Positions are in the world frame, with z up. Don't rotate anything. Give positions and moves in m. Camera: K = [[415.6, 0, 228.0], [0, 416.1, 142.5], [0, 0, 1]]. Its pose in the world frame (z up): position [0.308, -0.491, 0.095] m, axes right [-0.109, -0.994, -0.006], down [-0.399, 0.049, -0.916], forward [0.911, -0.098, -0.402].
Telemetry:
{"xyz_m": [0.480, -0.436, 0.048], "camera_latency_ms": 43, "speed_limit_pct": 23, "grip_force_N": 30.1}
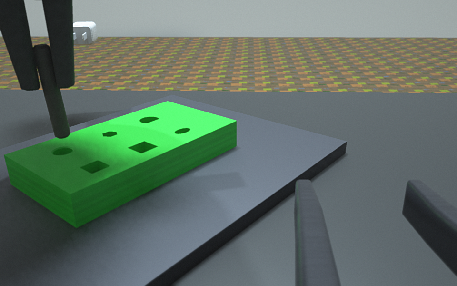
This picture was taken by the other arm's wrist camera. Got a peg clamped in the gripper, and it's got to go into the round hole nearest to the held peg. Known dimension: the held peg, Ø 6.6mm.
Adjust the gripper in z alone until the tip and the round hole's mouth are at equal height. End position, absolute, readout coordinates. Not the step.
[0.480, -0.436, 0.044]
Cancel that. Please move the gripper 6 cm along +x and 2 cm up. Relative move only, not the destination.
[0.060, 0.000, 0.020]
